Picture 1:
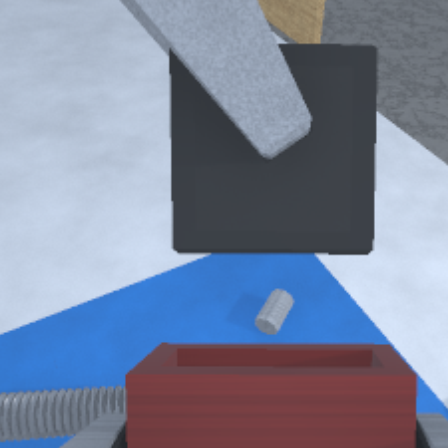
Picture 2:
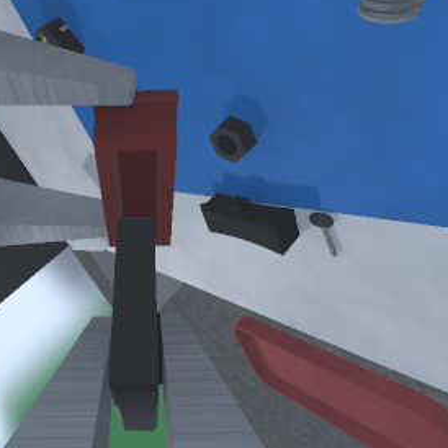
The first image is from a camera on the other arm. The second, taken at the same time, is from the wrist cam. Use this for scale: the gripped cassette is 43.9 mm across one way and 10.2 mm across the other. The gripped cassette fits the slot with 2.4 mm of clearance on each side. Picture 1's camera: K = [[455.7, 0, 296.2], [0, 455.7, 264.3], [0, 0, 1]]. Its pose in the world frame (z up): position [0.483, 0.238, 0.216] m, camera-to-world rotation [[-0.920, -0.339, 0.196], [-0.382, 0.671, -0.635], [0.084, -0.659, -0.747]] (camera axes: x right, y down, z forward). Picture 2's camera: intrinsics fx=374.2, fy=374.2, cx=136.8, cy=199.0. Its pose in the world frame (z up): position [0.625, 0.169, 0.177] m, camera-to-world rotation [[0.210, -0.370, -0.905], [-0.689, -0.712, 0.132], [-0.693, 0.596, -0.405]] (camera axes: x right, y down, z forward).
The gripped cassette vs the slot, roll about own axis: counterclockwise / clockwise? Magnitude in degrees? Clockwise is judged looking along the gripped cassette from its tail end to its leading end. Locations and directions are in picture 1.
0 degrees
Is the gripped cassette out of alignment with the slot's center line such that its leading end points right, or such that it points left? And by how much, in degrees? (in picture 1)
0 degrees
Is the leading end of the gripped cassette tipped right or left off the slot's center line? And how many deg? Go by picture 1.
0 degrees
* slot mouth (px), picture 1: (274, 357)
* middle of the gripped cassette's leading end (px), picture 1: (274, 253)
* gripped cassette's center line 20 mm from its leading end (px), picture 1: (274, 164)
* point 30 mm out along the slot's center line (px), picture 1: (275, 228)
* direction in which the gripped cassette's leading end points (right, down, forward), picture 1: [-0.01, 1.00, 0.08]
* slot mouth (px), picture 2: (137, 200)
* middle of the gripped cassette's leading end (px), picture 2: (138, 257)
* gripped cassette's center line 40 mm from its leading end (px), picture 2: (137, 392)
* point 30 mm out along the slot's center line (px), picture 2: (138, 273)
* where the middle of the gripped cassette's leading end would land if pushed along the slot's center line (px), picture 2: (137, 200)
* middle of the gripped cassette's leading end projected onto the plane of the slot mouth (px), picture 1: (273, 357)
